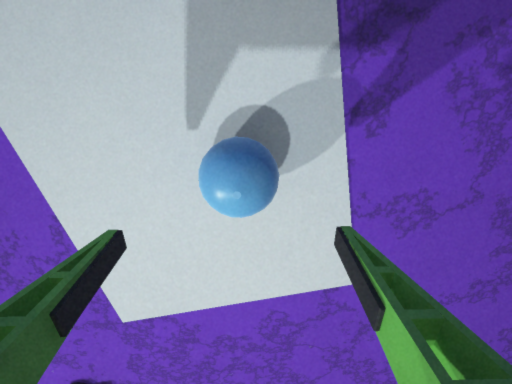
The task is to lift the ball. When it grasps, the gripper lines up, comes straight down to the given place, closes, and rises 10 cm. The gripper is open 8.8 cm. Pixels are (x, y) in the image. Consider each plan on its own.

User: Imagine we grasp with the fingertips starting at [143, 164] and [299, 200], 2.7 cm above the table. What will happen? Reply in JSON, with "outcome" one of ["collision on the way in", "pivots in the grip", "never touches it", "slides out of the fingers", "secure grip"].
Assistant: {"outcome": "secure grip"}

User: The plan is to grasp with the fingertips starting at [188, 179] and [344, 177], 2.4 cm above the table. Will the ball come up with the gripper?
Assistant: Yes.

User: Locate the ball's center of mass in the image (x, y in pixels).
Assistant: [239, 177]

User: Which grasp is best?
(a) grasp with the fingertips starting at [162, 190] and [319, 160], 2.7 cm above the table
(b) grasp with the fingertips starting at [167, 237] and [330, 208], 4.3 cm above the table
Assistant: (a)

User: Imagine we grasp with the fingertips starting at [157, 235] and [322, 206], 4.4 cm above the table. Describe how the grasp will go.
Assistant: The fingers miss it, and close on air.

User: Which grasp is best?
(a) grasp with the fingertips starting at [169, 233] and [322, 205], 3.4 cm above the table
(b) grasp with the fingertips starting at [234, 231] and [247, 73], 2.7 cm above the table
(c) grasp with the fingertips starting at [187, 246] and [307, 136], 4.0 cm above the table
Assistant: (b)
